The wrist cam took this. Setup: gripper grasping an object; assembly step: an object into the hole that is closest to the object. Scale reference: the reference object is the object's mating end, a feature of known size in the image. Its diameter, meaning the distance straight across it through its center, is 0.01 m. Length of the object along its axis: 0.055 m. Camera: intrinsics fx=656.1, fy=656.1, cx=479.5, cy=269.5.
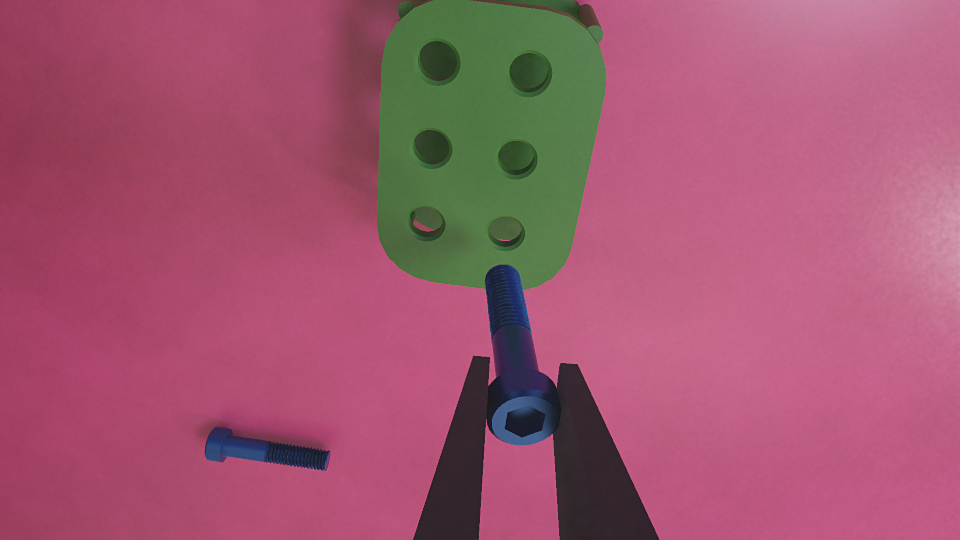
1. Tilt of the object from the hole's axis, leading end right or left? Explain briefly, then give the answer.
Leading end at [502, 278]
50 mm back along its center line: [522, 404]
If it were straight, that would be at [495, 409]
The difference has a component of 26.7 px right
At about 4.78 px/mm, that's 26.7 / 4.78 = 5.6 mm
Its rear end leans asin(5.6 / 50) = 6° that way, so its leading end points left
So: left
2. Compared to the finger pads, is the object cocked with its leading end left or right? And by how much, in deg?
left, 6°
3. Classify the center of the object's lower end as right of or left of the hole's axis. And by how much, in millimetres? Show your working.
Leading end at [502, 278], hole at [504, 233]
Gap along the axis ≈ 25.4 mm
Pushed straight in, it lands at [505, 233]
Its miss has a component of 0.4 px right
Scale that way ≈ 3.26 px/mm
Offset = 0.4 / 3.26 = 0.1 mm
So: right, 0.1 mm
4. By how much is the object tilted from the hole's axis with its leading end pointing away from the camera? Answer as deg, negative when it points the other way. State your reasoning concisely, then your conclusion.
Leading end at [502, 278]
50 mm back along its center line: [522, 404]
If it were straight, that would be at [495, 409]
The difference has a component of 4.7 px closer to the camera
At about 3.49 px/mm, that's 4.7 / 3.49 = 1.3 mm
Its rear end leans asin(1.3 / 50) = 1° that way, so its leading end points farther from the camera
So: +1
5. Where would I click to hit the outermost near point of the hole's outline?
[505, 218]
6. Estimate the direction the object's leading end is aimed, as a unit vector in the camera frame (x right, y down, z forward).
[-0.05, -0.52, 0.86]
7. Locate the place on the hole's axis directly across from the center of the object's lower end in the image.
[502, 279]
